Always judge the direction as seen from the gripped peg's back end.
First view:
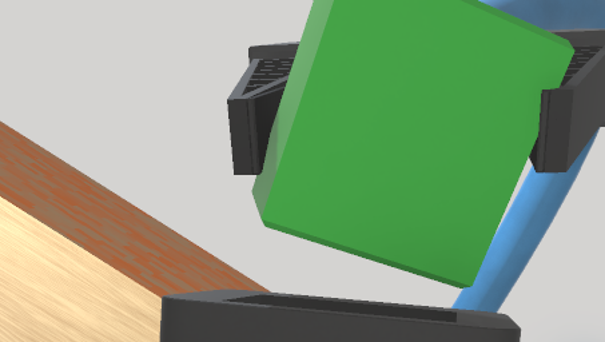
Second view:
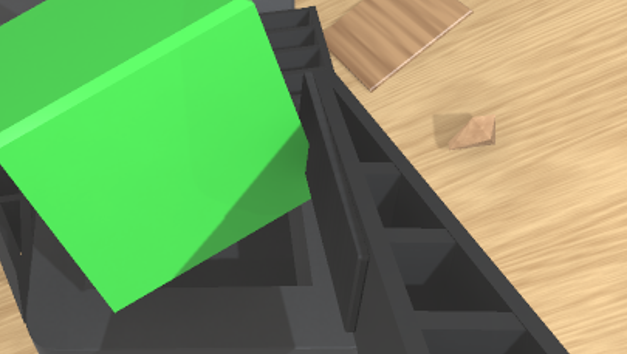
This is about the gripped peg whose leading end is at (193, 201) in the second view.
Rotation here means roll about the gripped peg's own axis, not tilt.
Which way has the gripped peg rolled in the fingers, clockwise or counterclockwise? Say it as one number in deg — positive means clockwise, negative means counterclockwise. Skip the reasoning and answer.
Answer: -22
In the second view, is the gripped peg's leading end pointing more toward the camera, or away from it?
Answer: away
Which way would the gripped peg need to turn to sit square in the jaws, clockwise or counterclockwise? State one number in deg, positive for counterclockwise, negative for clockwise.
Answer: -22
